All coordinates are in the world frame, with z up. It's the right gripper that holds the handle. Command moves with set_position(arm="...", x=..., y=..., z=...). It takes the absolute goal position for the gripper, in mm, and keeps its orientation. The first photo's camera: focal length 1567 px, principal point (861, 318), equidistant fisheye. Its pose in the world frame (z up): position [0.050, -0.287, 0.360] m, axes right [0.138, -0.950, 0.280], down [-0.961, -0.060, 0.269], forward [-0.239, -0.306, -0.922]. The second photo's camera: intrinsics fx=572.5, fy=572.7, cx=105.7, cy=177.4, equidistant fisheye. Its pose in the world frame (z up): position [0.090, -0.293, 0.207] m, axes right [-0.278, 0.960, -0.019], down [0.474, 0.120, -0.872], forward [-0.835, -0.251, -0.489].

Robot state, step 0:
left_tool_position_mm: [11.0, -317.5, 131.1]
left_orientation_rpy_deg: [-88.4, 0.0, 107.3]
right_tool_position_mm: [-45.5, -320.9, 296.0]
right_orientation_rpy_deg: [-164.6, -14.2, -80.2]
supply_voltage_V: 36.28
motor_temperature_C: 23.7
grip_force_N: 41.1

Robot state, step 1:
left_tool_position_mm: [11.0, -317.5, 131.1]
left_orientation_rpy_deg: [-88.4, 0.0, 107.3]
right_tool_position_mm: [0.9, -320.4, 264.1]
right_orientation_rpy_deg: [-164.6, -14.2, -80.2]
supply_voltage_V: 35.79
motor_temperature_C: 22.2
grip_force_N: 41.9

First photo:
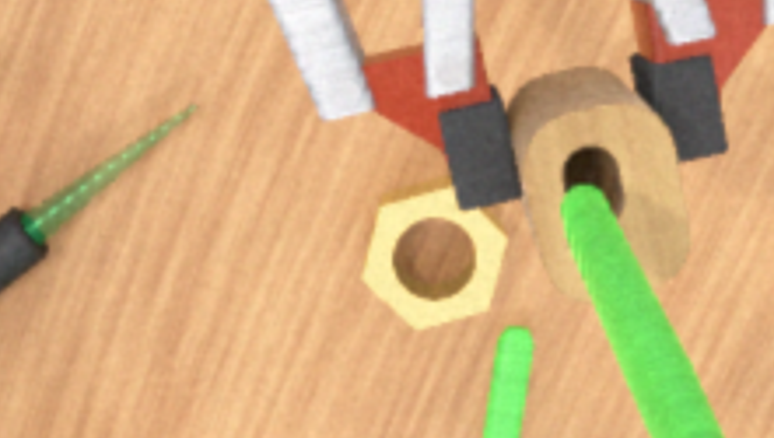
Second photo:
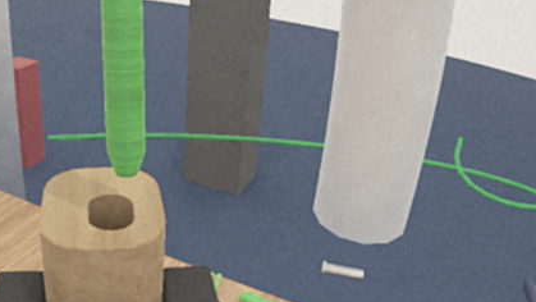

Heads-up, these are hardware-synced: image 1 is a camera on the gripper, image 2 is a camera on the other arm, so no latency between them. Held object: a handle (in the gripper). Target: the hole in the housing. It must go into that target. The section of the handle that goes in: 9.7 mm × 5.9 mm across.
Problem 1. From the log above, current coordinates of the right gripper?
[0.9, -320.4, 264.1]
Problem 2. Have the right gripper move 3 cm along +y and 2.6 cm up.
set_position(arm="right", x=0.9, y=-290.4, z=290.1)
